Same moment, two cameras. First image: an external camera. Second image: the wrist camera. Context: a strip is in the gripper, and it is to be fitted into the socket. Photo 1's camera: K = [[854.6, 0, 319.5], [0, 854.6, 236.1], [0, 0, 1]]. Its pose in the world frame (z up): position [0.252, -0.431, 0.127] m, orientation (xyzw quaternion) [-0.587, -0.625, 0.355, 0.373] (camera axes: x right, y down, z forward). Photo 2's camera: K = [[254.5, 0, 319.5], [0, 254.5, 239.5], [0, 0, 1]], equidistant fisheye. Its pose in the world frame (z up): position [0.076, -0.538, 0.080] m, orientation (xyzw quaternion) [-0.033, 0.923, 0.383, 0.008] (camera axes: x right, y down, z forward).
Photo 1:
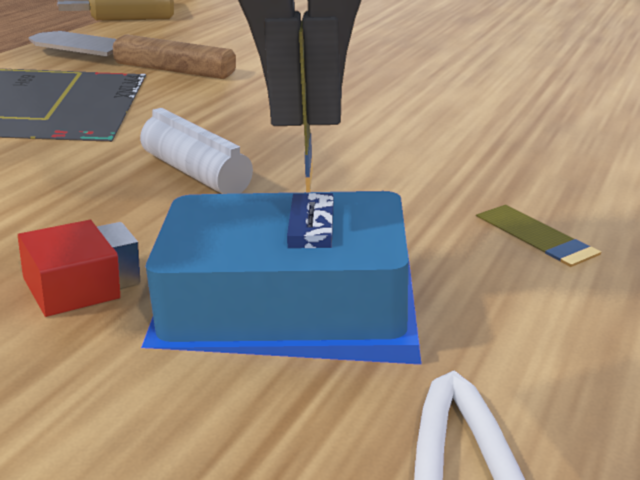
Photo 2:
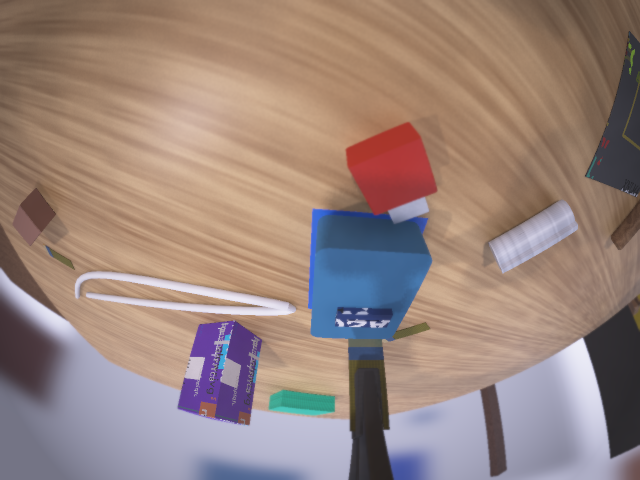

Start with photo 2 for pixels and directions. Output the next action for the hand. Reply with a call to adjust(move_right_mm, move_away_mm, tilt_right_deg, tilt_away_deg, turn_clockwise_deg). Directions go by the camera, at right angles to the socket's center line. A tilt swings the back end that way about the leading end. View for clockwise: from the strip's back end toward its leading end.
adjust(0.0, 0.0, 0, 0, 0)
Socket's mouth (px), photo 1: (311, 213)
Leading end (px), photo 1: (309, 180)
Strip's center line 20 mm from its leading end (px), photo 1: (306, 105)
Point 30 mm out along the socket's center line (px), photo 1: (306, 103)
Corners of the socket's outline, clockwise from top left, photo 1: (309, 200), (315, 200), (312, 226), (306, 226)
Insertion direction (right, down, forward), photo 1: [0.04, 0.88, 0.47]
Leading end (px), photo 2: (365, 339)
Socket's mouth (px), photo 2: (363, 321)
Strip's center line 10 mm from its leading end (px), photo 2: (366, 360)
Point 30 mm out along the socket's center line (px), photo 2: (367, 383)
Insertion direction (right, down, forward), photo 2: [0.04, -0.64, 0.76]
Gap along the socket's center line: 10 mm
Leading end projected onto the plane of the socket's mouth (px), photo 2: (363, 321)
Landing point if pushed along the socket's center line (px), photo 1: (311, 213)
